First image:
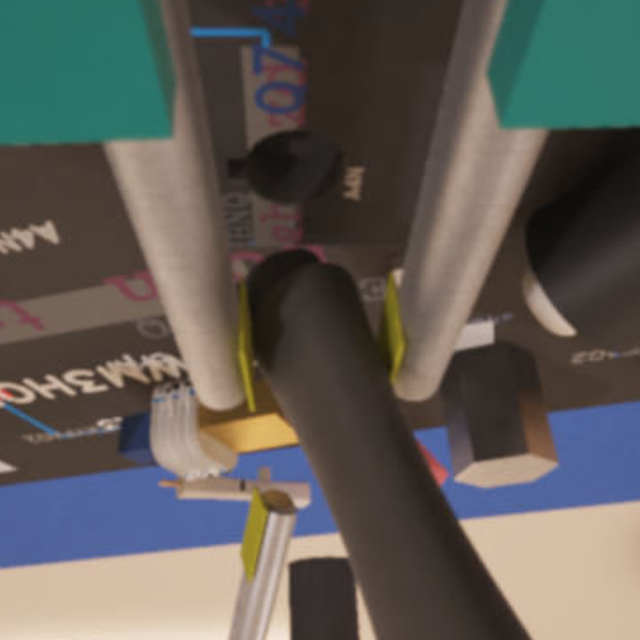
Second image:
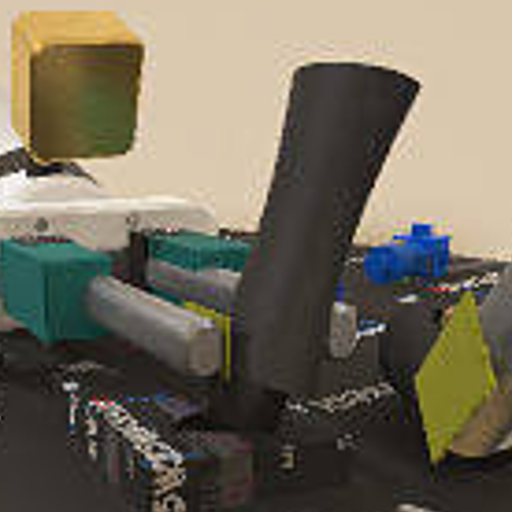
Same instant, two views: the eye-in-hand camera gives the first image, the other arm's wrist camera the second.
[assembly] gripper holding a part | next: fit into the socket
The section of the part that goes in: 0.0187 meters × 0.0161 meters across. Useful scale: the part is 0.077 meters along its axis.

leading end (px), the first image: [281, 275]
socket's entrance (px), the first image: [294, 170]
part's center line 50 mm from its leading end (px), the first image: [391, 518]
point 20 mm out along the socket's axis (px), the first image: [299, 269]
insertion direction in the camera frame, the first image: [-0.05, -0.89, 0.45]
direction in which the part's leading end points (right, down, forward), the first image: [-0.37, -0.83, 0.41]
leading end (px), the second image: [241, 422]
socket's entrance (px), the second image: [213, 421]
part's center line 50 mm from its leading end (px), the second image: [311, 207]
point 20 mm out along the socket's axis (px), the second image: [213, 345]
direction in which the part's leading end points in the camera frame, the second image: [-0.28, 0.94, 0.20]
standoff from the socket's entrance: 6.6 mm
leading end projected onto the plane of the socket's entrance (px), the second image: [241, 449]
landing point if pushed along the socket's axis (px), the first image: [280, 247]
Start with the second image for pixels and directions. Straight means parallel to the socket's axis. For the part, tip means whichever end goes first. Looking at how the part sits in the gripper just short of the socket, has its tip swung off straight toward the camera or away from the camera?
Its tip has swung 9° toward the camera.
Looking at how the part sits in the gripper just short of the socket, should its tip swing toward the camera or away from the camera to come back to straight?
Its tip should swing 9° away from the camera.
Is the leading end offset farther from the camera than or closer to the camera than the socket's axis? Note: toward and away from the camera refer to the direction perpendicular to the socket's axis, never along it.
closer
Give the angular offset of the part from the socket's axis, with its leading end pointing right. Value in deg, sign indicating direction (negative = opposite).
-17
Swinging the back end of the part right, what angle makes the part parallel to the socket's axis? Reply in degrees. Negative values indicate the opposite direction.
-17
